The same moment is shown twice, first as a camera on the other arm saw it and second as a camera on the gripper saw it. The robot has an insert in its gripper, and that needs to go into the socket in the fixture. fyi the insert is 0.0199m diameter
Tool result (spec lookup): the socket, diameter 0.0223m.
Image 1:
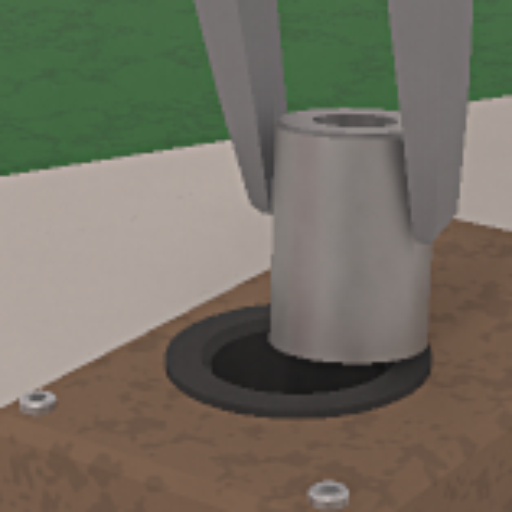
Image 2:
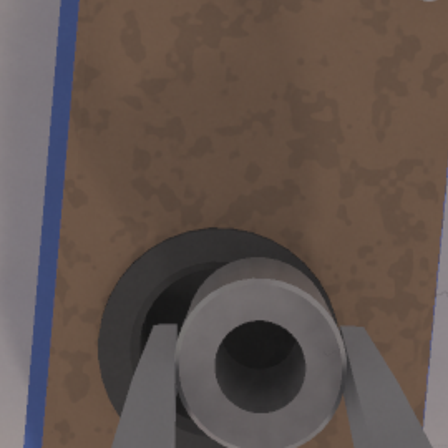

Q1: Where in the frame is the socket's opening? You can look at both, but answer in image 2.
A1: (218, 350)

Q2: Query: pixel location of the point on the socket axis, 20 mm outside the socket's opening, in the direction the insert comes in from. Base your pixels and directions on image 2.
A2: (221, 399)

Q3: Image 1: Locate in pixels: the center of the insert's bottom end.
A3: (348, 341)

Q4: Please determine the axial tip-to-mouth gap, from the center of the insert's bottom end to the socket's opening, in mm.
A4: 1.6 mm

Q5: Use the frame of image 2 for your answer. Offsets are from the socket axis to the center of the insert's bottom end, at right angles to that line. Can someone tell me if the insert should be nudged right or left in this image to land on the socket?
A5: It should be nudged left.

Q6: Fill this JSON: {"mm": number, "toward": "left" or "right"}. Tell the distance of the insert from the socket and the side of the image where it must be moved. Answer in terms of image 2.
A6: {"mm": 5.8, "toward": "left"}

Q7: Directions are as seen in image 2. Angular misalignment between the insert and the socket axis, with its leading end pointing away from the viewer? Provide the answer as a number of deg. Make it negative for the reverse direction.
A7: 8

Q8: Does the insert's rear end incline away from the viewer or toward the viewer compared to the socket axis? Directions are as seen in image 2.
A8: toward

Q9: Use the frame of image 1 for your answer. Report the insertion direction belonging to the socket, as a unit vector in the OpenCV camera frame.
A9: [0.02, 0.90, 0.43]

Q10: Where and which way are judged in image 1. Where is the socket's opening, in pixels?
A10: (298, 353)

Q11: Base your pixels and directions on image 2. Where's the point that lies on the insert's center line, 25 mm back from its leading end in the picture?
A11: (259, 362)

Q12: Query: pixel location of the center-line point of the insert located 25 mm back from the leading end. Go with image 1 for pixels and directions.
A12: (354, 144)

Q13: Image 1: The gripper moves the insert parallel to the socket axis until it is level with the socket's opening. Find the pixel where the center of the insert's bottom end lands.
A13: (348, 352)

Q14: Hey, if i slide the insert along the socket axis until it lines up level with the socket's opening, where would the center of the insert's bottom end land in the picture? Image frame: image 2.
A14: (258, 327)

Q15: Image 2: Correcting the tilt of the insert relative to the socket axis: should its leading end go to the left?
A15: yes

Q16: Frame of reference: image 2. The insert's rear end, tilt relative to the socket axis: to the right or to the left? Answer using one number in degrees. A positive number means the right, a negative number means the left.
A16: -2

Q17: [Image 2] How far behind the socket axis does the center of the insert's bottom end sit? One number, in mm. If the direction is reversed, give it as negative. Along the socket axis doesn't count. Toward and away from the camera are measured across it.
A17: -2.6

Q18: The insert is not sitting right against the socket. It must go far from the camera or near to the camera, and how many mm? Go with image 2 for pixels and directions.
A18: Far from the camera, by 2.6 mm.

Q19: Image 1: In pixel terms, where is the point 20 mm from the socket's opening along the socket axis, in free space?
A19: (297, 203)

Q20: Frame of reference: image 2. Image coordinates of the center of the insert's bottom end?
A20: (258, 330)

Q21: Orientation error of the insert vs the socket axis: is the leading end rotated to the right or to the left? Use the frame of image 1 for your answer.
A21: left

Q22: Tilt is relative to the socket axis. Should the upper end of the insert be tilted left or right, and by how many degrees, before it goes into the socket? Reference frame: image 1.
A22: Left, 2 degrees
